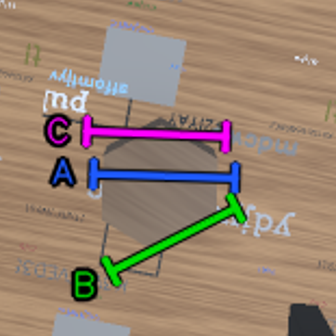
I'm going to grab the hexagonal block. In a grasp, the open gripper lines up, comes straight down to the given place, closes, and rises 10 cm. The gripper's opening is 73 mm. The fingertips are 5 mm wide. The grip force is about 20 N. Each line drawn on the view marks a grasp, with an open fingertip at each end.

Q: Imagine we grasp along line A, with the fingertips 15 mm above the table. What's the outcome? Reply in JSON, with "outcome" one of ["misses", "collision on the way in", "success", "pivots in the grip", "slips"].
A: {"outcome": "success"}
